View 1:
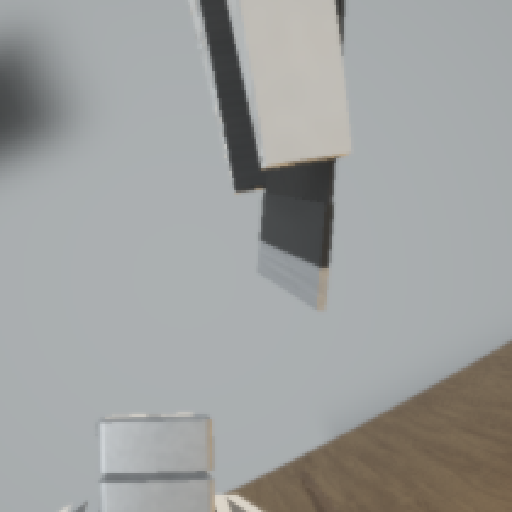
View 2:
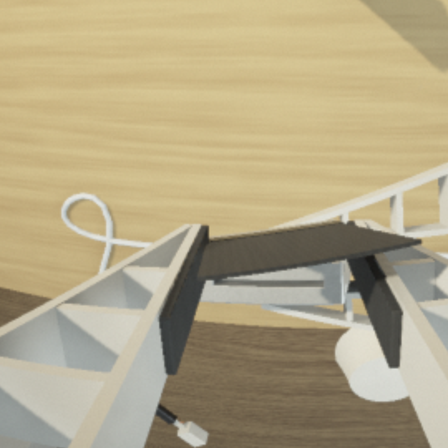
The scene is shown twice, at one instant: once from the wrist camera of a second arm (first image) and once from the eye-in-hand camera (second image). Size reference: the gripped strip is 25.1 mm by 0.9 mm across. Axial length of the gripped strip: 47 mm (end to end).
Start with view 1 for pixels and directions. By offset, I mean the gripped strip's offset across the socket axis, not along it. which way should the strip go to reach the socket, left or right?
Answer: left
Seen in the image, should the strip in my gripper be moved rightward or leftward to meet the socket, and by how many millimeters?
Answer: Leftward, 15 mm
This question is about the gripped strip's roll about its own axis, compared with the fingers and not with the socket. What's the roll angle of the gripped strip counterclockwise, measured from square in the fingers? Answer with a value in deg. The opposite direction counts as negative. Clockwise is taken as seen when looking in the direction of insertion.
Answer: 6
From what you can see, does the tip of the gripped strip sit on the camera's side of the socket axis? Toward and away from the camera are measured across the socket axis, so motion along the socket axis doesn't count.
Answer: Yes
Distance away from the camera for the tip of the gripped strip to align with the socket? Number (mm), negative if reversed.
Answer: 3
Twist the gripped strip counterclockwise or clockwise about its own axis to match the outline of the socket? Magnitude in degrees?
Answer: 5° clockwise
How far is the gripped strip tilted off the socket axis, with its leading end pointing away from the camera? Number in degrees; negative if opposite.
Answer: 18
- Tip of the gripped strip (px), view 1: x=286, y=288
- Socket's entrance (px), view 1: x=154, y=415
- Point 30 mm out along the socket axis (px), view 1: x=148, y=159
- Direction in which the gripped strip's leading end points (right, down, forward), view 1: [-0.06, 0.99, 0.14]
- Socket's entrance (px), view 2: x=266, y=283
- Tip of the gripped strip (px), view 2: x=271, y=230
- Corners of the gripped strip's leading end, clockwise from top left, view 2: x=208, y=236, x=331, y=219, x=332, y=223, x=209, y=240
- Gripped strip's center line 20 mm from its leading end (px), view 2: x=283, y=240
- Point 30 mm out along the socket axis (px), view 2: x=227, y=327
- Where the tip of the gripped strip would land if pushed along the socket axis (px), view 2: x=284, y=220
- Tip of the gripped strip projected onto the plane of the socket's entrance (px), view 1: x=292, y=410
